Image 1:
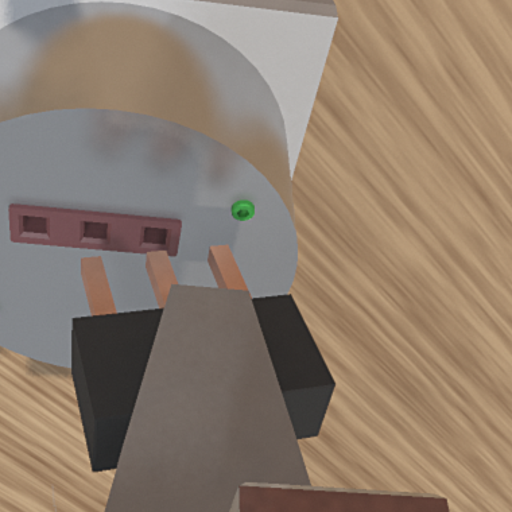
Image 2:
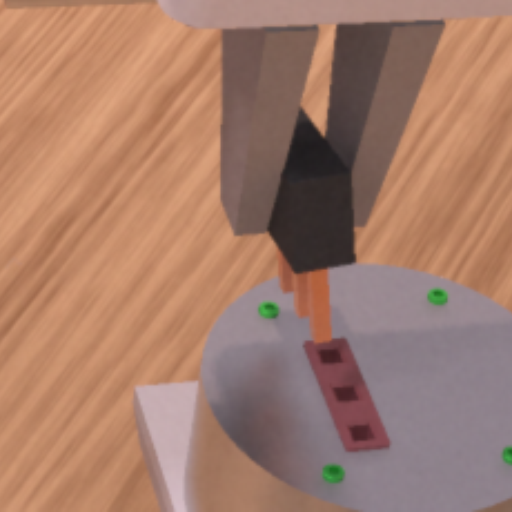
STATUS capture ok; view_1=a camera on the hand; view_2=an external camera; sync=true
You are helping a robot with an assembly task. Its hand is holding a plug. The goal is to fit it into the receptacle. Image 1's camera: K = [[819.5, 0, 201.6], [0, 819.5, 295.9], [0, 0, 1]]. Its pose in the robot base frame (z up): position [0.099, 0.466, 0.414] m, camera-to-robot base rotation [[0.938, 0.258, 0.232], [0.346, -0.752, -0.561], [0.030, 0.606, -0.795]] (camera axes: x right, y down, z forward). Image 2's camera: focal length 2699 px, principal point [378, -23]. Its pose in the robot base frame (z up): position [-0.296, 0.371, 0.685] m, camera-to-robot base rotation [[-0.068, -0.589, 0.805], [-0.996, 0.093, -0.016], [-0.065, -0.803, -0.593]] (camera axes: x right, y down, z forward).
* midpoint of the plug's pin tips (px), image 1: [155, 258]
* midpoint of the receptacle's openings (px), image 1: [95, 232]
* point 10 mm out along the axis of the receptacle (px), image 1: [90, 270]
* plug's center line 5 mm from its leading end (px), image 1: [161, 276]
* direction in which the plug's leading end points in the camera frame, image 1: [-0.27, -0.68, 0.68]
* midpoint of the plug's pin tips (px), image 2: [305, 313]
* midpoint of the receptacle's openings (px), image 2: [346, 391]
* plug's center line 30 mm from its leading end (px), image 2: [297, 184]
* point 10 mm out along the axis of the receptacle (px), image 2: [353, 355]
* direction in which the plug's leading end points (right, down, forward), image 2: [0.04, 0.93, 0.35]
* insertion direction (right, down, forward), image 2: [-0.15, 0.83, 0.53]
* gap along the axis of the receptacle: 12 mm
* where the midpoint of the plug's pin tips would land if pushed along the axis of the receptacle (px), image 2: [297, 357]
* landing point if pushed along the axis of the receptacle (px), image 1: [157, 211]
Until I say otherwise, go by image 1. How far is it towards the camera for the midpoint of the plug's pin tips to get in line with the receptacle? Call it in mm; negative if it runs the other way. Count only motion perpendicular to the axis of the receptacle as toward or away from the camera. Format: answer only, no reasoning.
-8
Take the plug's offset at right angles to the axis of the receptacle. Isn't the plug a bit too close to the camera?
Yes
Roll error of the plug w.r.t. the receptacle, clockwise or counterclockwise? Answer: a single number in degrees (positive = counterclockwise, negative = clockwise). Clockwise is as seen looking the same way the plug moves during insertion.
0
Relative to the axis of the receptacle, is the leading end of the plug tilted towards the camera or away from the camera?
away
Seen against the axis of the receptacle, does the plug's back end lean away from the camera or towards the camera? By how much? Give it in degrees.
towards, 7°
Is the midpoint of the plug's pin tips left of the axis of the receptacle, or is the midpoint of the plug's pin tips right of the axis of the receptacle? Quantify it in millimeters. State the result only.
right, 12 mm
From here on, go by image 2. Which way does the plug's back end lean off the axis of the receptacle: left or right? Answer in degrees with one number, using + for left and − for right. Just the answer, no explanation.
+12
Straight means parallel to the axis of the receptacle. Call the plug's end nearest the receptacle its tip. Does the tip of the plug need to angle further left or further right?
Further left
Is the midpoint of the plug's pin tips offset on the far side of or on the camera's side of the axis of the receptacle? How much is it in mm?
far side, 8 mm
